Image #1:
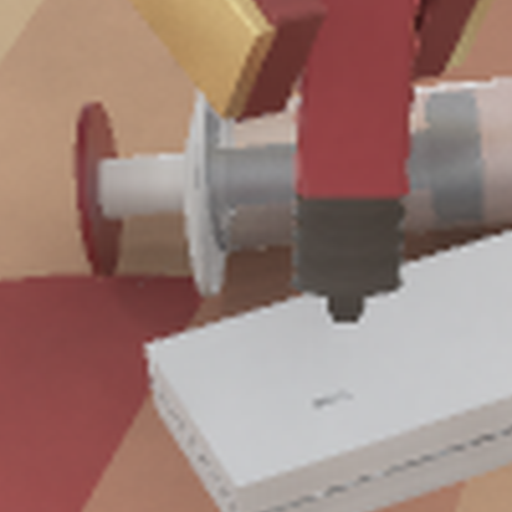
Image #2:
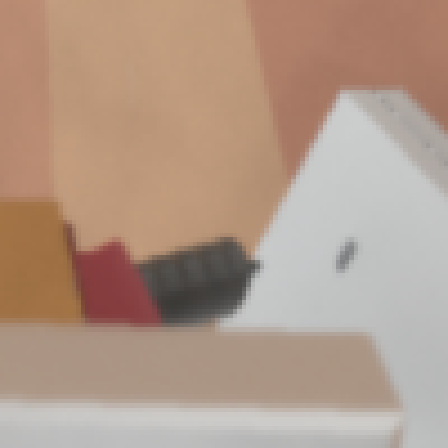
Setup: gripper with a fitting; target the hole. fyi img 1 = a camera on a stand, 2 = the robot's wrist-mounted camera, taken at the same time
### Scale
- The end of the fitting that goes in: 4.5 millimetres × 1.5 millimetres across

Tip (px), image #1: (345, 320)
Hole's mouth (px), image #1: (331, 399)
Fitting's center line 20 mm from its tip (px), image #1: (351, 169)
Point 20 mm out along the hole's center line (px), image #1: (310, 259)
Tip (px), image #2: (256, 269)
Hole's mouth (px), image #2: (346, 255)
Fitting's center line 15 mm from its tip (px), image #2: (149, 298)
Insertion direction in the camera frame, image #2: [0.86, 0.02, 0.51]
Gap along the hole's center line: 11.3 mm
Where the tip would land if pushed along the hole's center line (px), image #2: (327, 262)
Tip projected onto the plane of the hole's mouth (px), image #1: (356, 399)
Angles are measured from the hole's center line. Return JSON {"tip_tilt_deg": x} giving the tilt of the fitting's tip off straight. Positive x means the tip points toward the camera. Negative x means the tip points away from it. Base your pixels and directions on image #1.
{"tip_tilt_deg": 4}
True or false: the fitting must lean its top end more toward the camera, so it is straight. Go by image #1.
True
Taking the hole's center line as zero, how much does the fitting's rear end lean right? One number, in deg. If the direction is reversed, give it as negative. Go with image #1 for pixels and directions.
9
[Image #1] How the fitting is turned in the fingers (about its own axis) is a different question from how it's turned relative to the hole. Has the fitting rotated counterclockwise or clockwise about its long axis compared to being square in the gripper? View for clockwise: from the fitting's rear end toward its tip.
Clockwise
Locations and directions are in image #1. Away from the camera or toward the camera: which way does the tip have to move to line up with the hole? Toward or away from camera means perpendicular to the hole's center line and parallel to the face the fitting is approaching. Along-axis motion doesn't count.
Away
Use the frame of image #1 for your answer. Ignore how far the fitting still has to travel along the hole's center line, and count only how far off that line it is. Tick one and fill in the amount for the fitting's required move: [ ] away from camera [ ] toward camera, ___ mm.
Away from camera, 1.0 mm
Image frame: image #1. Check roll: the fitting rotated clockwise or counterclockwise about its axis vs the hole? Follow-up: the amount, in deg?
Hard to tell from this view: somewhere between 40° clockwise and 7° clockwise. A closer look or another angle would help.
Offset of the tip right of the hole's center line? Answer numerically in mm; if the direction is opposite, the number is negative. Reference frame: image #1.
3.1
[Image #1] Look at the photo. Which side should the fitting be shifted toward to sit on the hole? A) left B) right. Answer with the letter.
A
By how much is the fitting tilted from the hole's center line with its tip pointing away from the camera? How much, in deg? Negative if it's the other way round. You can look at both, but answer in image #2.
-6
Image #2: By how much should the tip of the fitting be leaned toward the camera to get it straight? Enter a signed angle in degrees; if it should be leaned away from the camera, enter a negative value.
-6°
